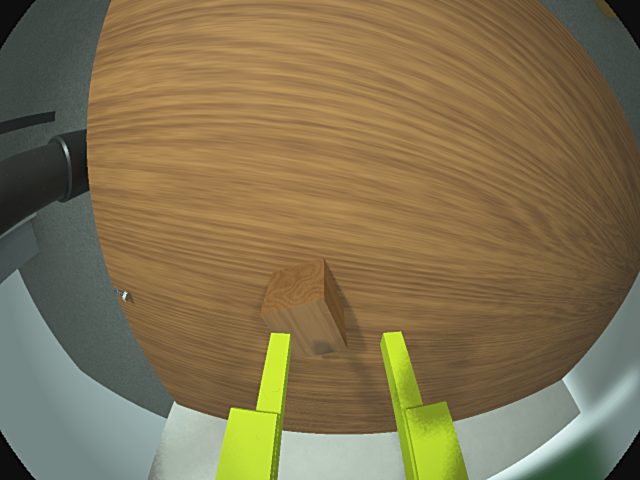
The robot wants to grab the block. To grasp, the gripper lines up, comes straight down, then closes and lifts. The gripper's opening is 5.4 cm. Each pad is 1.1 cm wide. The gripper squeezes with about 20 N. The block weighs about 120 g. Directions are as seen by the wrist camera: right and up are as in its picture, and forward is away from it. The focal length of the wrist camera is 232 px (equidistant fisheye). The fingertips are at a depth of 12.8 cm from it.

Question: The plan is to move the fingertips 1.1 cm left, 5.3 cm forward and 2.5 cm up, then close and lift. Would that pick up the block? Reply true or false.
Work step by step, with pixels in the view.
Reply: Open fingertips: (284, 281) and (352, 282)
Their height above the table: 3.6 cm
Way in: clear.
The fingers overlap it by 2.2 cm from their tips.
They meet a corner or a slope.
That's too steep for friction to hold.
Answer: false

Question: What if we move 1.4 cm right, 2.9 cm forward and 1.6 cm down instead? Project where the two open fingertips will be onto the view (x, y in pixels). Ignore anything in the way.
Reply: (315, 342) and (387, 340)

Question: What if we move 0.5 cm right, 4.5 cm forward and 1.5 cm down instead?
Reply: (304, 332) and (372, 331)

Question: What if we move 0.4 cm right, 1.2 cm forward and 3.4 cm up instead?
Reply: (298, 280) and (385, 280)

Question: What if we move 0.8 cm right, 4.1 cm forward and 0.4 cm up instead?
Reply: (307, 311) and (378, 310)
